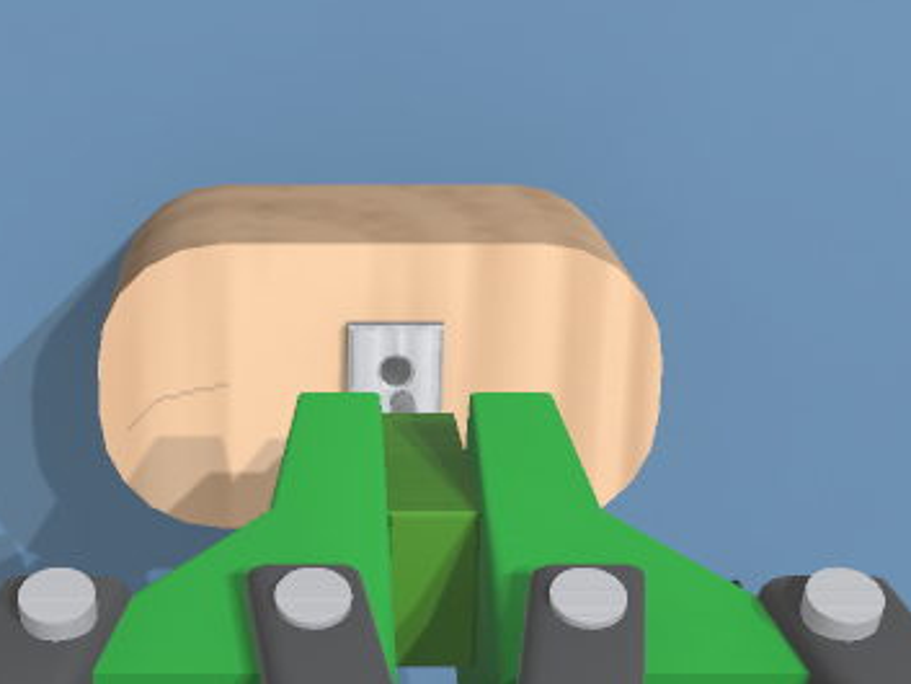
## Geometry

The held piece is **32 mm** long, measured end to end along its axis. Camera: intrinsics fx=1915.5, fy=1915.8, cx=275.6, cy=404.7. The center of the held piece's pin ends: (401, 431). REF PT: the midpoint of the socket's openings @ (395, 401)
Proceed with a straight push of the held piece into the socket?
Yes. It's lined up and straight, so slide it straight in.
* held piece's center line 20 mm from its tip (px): (419, 523)
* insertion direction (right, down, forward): [0.00, -0.32, 0.95]
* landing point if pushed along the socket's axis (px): (395, 398)
